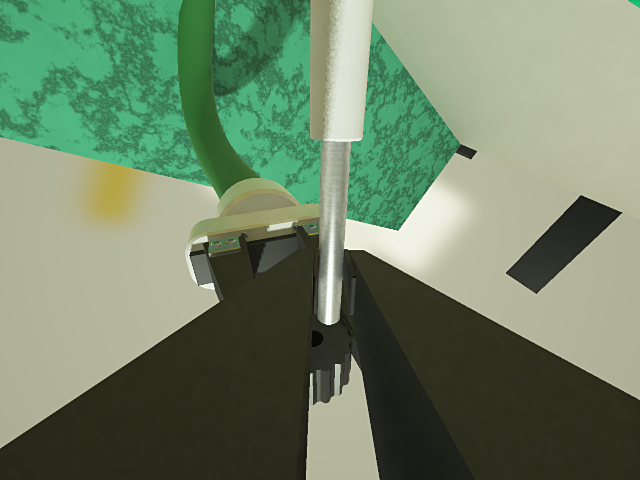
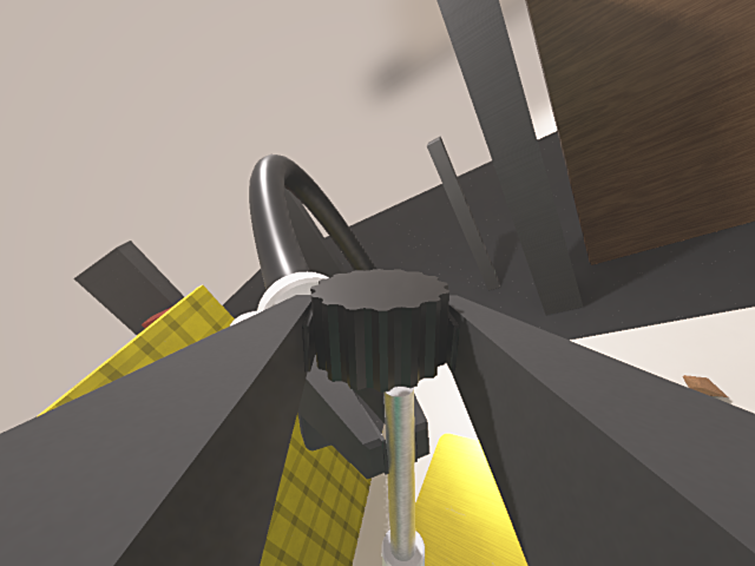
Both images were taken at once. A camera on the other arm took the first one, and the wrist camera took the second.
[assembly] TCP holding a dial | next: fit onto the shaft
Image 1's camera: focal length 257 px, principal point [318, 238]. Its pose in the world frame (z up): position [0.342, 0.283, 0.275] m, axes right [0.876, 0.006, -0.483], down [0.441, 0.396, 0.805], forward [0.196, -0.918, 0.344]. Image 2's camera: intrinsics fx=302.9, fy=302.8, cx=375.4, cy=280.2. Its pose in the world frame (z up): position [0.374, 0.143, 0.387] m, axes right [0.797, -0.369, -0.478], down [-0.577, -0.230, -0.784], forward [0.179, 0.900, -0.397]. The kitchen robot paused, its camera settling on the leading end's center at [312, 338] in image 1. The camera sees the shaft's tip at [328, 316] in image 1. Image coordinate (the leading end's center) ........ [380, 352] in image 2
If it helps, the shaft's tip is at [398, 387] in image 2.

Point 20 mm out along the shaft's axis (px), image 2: [396, 318]

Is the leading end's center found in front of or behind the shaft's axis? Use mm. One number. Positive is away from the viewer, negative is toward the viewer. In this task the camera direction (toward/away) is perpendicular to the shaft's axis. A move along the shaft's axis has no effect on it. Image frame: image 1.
+2.3

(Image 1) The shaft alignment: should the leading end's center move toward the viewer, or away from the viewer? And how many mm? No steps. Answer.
2.3 mm toward
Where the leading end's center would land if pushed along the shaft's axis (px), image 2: [382, 398]
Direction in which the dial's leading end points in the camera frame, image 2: [0.02, 0.96, 0.28]
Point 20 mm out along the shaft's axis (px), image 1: [326, 356]
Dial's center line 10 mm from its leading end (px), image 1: [313, 356]
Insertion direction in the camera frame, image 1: [0.02, -0.91, -0.41]
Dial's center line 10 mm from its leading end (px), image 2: [380, 313]

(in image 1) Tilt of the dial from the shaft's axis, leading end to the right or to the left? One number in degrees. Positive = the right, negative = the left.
-1.3

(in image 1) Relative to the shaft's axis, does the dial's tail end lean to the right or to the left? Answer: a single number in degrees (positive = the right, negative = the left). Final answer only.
+1.3
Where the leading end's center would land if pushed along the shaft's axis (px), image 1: [313, 311]
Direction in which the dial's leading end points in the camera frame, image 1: [-0.01, -0.91, -0.41]

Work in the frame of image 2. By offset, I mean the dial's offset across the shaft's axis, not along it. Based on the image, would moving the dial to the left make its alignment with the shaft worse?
Yes
